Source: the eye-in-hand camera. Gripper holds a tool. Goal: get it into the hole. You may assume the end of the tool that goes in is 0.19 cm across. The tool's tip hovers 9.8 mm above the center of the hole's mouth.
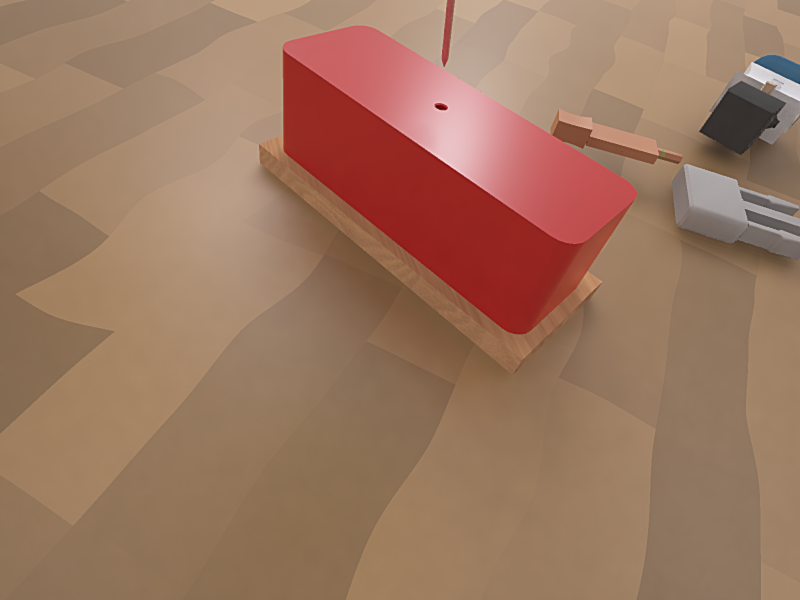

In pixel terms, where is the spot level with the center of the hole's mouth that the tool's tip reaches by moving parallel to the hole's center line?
(435, 101)

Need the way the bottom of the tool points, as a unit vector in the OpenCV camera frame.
[0.00, 0.35, 0.94]

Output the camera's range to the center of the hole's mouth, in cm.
14.9 cm

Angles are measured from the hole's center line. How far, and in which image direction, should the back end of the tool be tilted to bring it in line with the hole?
6° to the right

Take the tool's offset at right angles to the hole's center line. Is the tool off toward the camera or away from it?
away

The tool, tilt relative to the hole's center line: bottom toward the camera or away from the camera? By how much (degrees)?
21 degrees away

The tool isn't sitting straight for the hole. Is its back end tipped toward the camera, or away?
Toward

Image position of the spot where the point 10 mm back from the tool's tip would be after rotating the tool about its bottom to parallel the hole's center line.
(453, 27)

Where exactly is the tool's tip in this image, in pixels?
(444, 66)

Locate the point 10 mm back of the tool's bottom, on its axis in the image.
(447, 34)
